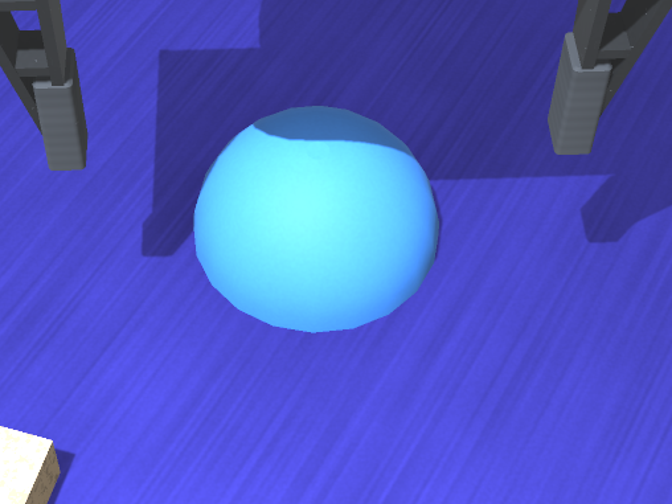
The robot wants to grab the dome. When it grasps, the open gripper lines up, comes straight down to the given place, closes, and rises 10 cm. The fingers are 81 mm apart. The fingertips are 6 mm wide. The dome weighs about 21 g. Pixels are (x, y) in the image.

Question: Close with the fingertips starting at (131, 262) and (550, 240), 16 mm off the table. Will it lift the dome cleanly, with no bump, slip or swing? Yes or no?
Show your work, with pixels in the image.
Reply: Way in: clear.
The fingers overlap it by 4 mm from their tips.
They meet a corner or a slope.
That's too steep for friction to hold.
Answer: No
